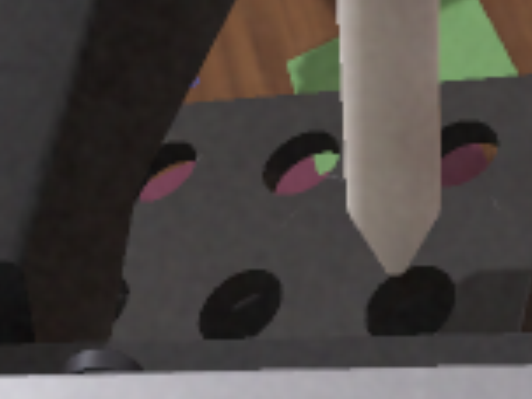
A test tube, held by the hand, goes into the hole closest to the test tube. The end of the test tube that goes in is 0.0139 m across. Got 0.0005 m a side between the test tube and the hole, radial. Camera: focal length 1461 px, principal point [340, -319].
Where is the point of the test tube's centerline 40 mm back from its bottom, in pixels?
[389, 50]
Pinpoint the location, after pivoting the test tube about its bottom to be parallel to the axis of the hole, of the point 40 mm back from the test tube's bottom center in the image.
[291, 67]
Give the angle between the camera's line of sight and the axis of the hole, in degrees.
46°
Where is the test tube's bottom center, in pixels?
[395, 265]
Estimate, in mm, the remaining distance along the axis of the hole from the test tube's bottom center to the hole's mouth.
8 mm
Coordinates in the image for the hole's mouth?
[410, 305]
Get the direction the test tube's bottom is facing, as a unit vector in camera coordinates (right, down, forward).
[0.04, 0.91, 0.41]
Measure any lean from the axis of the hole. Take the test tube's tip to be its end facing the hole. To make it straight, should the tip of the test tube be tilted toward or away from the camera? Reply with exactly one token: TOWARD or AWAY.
TOWARD
